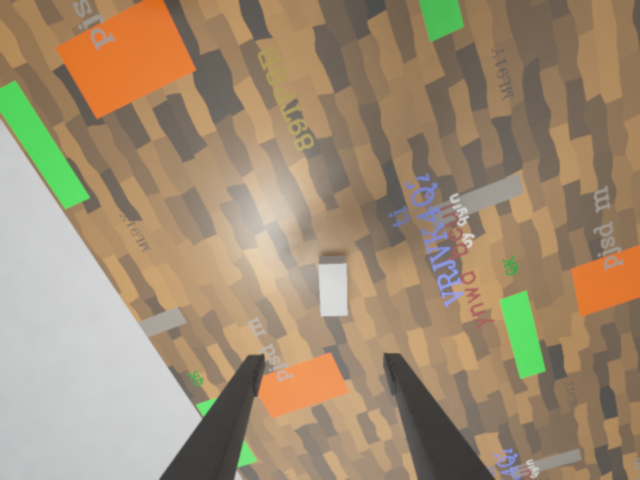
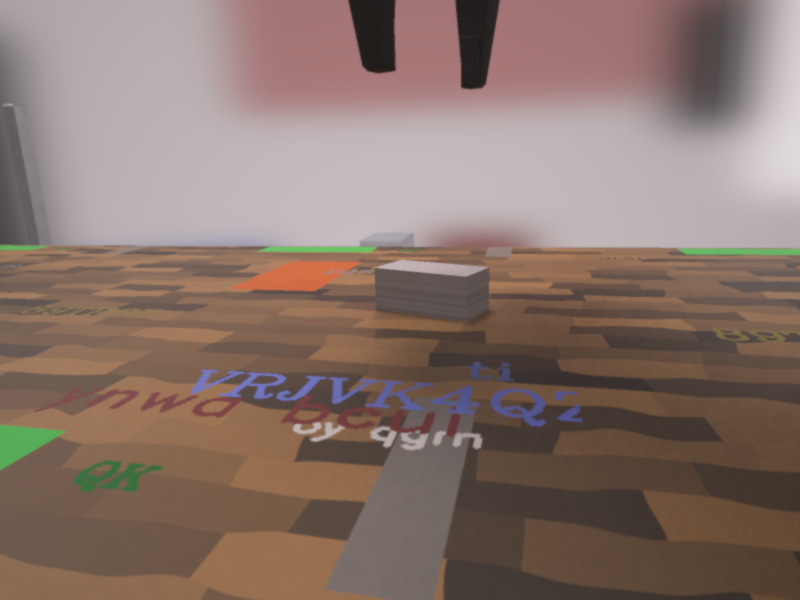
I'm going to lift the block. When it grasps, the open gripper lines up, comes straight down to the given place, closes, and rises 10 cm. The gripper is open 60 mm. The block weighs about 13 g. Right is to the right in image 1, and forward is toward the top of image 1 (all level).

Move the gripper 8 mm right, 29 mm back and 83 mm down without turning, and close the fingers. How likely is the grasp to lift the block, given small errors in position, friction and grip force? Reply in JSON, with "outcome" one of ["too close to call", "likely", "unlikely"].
{"outcome": "unlikely"}
